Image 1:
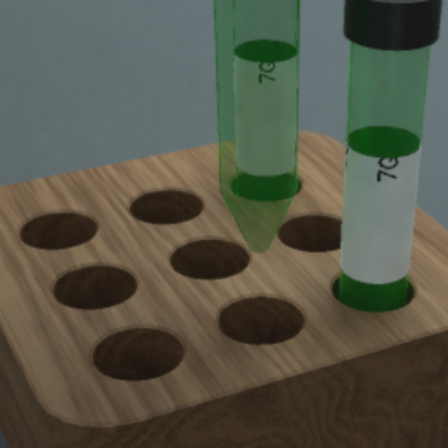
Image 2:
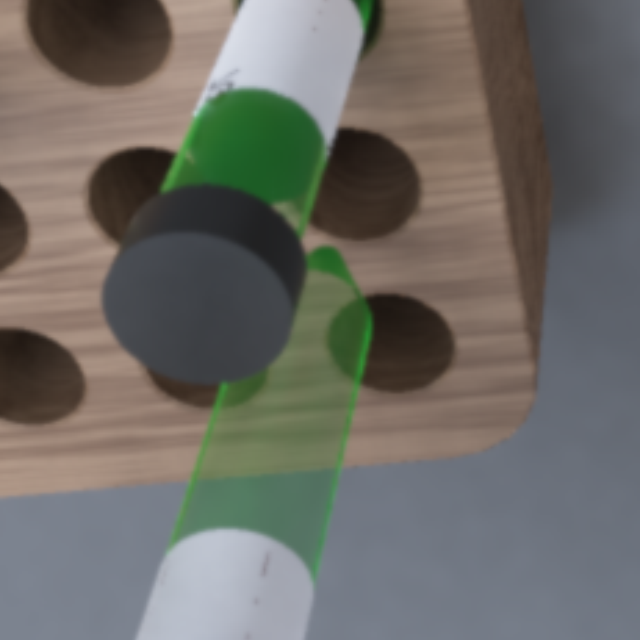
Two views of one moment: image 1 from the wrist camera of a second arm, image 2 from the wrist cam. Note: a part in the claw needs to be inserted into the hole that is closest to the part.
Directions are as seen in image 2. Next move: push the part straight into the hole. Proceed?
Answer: Yes. It's lined up and straight, so push it straight in.
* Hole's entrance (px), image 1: (261, 318)
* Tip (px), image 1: (258, 248)
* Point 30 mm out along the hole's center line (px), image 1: (259, 110)
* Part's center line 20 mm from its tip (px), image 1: (257, 102)
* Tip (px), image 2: (327, 256)
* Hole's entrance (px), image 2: (352, 187)
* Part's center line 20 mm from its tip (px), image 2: (284, 412)
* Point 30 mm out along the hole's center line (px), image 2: (294, 405)
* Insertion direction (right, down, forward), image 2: [-0.02, -0.55, 0.84]
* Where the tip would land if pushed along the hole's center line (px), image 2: (345, 188)
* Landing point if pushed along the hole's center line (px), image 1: (259, 315)

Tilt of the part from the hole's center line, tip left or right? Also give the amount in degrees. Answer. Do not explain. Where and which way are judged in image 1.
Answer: 0.1° left
